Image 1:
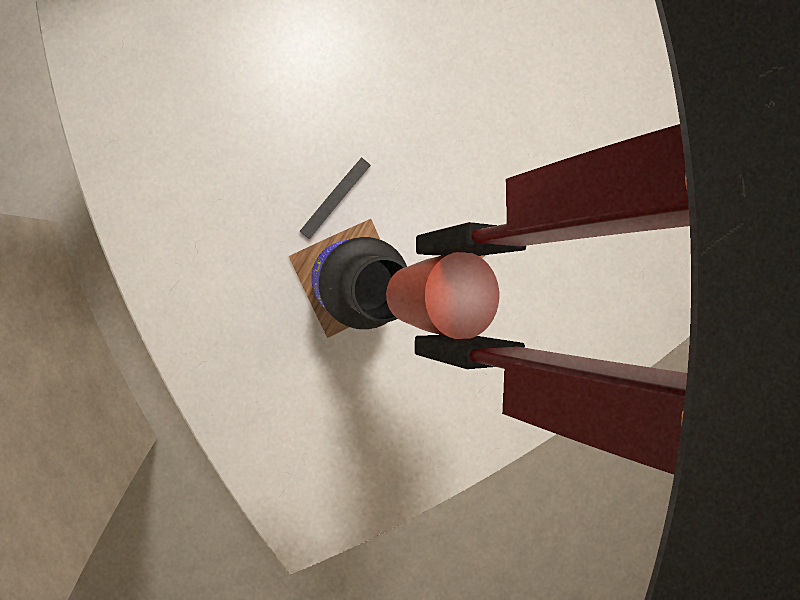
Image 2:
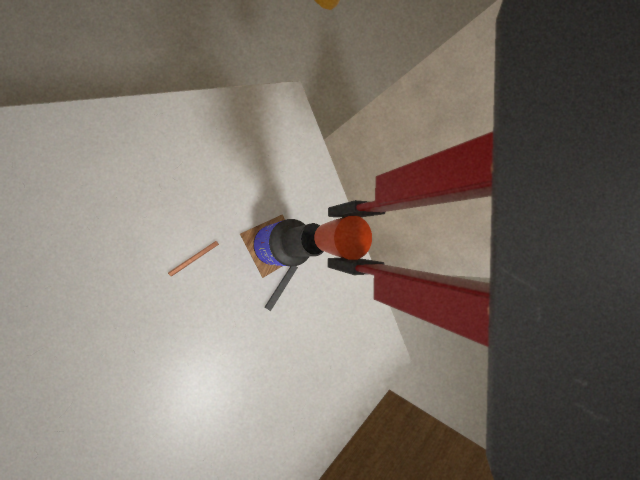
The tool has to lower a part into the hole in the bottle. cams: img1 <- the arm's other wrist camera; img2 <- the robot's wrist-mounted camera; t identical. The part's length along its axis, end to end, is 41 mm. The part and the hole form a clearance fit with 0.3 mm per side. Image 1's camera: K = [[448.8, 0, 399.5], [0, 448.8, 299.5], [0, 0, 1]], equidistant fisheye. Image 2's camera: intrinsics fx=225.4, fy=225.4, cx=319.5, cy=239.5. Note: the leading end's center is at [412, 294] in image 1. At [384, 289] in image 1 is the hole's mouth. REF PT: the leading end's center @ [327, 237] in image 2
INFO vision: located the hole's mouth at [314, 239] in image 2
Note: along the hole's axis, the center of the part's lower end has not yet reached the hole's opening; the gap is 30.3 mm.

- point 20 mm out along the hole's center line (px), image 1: [394, 293]
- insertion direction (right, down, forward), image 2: [-0.53, 0.06, 0.84]
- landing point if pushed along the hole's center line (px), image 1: [394, 289]
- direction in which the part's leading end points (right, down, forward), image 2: [-0.40, -0.02, 0.92]

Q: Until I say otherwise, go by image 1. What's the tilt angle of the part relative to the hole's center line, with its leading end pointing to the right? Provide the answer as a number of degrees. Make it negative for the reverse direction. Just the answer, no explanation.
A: -9

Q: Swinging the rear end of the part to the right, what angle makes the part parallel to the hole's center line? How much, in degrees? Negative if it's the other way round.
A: -9
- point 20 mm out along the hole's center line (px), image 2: [325, 238]
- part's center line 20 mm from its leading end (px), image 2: [339, 237]

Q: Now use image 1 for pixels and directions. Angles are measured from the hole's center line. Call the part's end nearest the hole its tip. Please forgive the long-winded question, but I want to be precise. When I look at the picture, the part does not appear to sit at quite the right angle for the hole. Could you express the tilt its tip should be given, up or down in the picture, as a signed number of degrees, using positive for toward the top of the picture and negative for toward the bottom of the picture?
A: +4°

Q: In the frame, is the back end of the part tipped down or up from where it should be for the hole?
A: up
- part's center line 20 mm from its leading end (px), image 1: [435, 295]
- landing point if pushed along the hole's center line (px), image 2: [309, 239]
